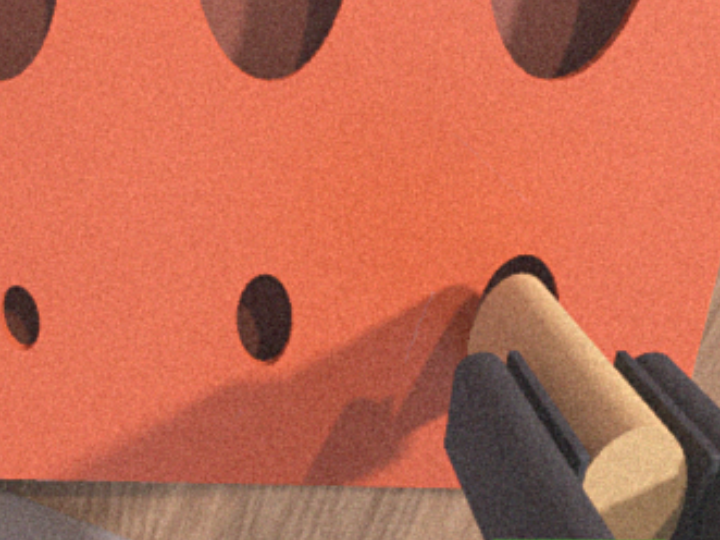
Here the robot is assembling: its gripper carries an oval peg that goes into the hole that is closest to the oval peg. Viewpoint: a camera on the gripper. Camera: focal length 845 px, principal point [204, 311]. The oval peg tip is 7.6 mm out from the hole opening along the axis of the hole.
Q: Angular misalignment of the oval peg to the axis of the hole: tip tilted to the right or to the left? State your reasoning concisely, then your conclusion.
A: Tip at [509, 342]
50 mm back along its center line: [621, 507]
If it were straight, that would be at [606, 494]
The difference has a component of 17.8 px to the right
At about 7.08 px/mm, that's 17.8 / 7.08 = 2.5 mm
Its back end leans asin(2.5 / 50) = 3° that way, so its tip points to the left
=> Left
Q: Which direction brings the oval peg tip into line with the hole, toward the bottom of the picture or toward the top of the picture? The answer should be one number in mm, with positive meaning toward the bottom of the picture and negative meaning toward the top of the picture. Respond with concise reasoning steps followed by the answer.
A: Tip at [509, 342], hole at [515, 324]
Gap along the axis ≈ 7.6 mm
Pushed straight in, it lands at [499, 326]
Its miss has a component of 2.4 px toward the bottom of the picture
Scale that way ≈ 4.47 px/mm
Offset = 2.4 / 4.47 = 0.5 mm
=> -0.5
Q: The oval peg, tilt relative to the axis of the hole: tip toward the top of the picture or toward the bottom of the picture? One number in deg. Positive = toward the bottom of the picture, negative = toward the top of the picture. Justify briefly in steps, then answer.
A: Tip at [509, 342]
50 mm back along its center line: [621, 507]
If it were straight, that would be at [606, 494]
The difference has a component of 13.8 px toward the bottom of the picture
At about 5.88 px/mm, that's 13.8 / 5.88 = 2.3 mm
Its back end leans asin(2.3 / 50) = 3° that way, so its tip points toward the top of the picture
=> -3
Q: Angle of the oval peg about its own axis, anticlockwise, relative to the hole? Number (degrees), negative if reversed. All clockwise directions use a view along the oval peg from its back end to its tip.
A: -1
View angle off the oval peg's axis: 34°
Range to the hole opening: 18.5 cm
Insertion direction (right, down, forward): [0.05, -0.40, 0.91]
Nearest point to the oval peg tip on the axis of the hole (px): [526, 340]
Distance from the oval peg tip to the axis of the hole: 3.3 mm
